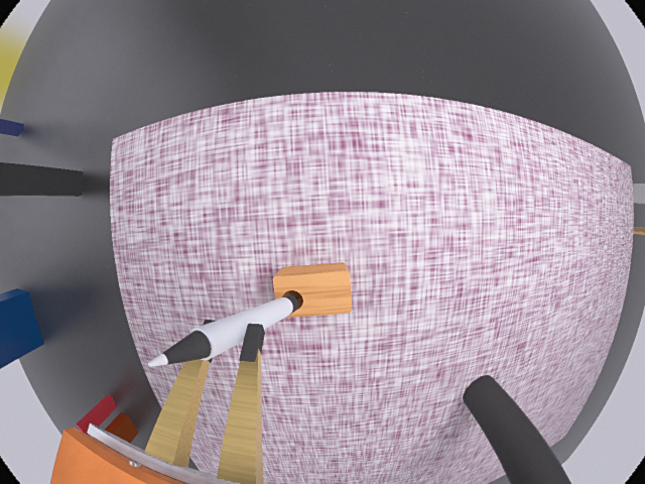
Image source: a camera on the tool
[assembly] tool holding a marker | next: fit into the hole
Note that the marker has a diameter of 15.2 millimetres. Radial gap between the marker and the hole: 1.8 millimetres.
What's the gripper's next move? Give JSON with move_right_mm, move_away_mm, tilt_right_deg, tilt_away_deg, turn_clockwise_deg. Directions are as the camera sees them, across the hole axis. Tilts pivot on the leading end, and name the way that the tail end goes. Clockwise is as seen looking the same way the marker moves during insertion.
{"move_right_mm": 0.9, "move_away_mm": -0.2, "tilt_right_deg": 17, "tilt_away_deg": 5, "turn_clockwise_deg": 0}
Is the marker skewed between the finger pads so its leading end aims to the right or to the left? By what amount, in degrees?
Right, 14°
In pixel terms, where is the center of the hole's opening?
(292, 300)
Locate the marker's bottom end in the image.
(290, 303)
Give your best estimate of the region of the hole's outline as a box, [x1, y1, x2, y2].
[281, 290, 303, 310]
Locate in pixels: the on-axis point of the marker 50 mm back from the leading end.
(261, 317)
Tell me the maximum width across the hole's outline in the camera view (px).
22 px
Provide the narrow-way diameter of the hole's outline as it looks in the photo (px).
20 px
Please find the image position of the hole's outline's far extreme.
(289, 309)
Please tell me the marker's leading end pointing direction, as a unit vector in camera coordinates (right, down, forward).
[0.24, 0.06, 0.97]
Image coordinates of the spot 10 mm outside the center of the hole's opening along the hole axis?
(291, 304)
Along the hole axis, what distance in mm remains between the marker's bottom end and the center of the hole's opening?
7.7 mm
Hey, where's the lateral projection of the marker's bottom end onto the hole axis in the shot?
(291, 303)
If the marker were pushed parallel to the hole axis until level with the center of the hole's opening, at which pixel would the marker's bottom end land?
(291, 300)
